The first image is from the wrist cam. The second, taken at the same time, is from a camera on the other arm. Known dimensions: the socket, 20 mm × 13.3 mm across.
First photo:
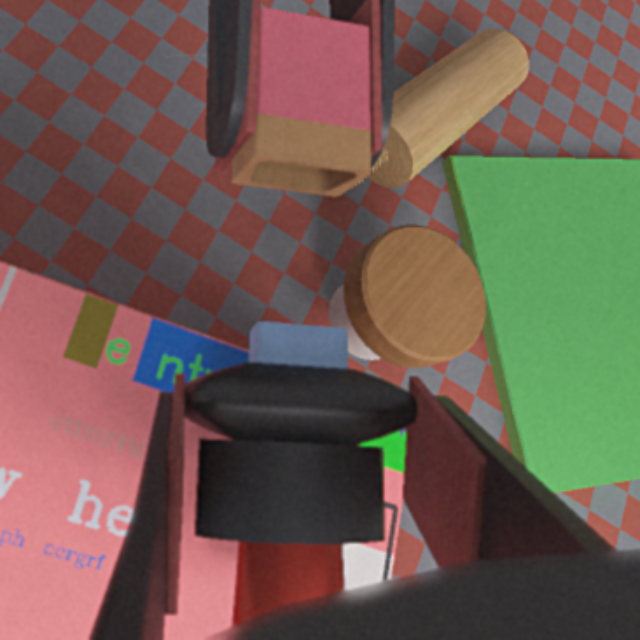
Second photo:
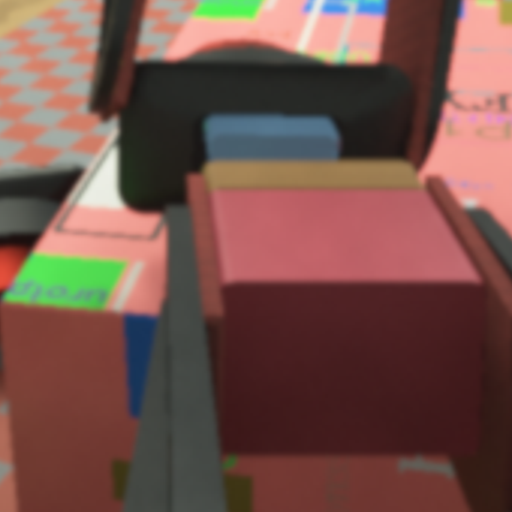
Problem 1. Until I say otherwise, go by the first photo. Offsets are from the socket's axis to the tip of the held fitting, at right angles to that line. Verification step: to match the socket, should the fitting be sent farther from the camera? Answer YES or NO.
NO
